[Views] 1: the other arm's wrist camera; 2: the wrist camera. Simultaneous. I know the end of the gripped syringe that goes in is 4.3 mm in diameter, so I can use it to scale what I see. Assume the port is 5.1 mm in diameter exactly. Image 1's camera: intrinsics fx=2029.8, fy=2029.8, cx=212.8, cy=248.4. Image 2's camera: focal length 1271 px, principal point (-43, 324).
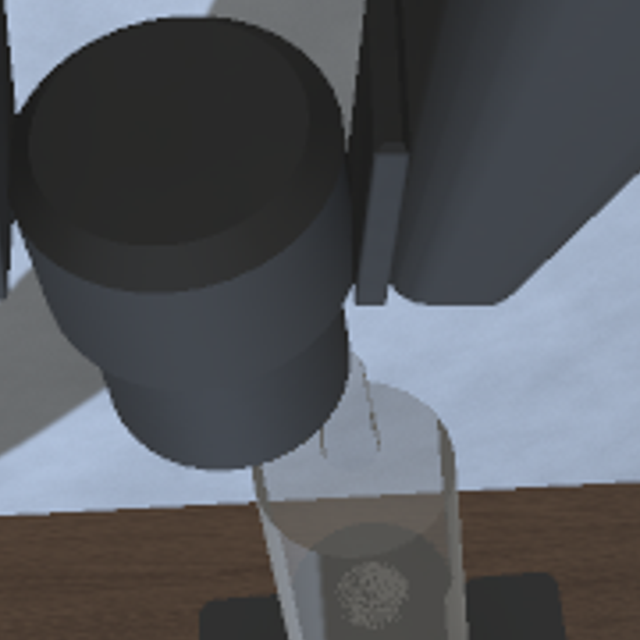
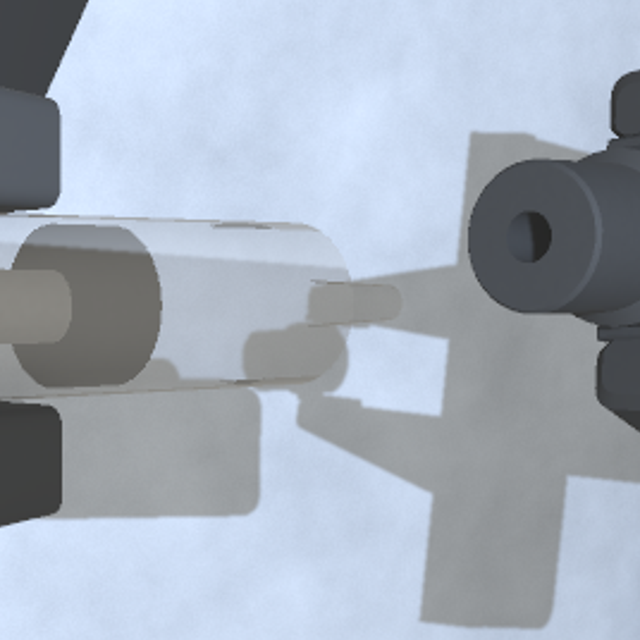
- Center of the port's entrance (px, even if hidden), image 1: (229, 364)
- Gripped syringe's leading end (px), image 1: (339, 370)
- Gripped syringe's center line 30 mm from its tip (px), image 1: (369, 575)
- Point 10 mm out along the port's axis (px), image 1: (249, 442)
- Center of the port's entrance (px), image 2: (528, 237)
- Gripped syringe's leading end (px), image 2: (388, 302)
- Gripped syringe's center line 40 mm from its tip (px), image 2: (44, 306)
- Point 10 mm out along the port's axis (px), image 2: (456, 236)
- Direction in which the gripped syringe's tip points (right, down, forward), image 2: [0.86, -0.02, 0.51]
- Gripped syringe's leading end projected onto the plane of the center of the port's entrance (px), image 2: (476, 300)
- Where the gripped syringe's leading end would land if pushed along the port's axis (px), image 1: (322, 271)
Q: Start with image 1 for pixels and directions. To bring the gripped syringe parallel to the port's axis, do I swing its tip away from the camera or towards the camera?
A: Towards
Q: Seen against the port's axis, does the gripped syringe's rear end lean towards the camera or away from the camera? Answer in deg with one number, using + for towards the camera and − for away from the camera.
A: 2.4
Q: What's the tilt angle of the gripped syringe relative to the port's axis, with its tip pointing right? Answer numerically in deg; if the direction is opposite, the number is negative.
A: 0.8
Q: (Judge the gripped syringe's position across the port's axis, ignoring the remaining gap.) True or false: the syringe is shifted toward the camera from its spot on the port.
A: False
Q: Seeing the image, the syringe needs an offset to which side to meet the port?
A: The left
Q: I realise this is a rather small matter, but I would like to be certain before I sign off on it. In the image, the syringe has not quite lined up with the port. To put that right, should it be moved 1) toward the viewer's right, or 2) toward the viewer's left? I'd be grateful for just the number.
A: 2
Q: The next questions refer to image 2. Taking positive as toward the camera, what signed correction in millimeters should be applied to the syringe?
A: +6.0 mm
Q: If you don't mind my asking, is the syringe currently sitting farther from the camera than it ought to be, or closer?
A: farther
